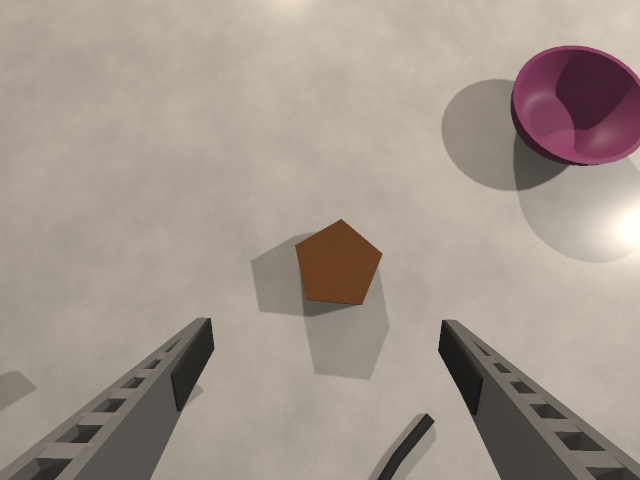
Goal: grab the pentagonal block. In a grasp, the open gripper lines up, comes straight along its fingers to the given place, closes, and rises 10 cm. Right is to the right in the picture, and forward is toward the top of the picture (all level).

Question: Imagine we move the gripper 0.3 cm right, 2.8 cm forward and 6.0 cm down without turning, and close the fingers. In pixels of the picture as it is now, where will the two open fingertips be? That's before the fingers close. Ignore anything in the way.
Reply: [259, 274] and [403, 275]

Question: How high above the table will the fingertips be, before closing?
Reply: 1.8 cm

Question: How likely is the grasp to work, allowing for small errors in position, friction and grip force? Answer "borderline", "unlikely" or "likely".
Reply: borderline

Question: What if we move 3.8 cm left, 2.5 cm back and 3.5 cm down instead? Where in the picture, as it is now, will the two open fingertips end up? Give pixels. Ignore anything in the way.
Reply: [154, 384] and [333, 386]

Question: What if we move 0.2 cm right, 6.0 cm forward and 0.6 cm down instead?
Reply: [231, 186] and [427, 186]

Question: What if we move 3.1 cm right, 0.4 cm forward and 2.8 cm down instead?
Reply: [303, 318] and [485, 319]

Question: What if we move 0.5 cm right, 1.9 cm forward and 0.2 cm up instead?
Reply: [229, 281] and [451, 282]

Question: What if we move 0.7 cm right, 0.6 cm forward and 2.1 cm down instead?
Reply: [248, 316] and [438, 317]

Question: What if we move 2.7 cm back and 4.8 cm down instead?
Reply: [243, 381] and [409, 382]

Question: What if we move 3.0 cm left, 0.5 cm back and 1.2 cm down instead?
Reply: [150, 343] and [355, 345]
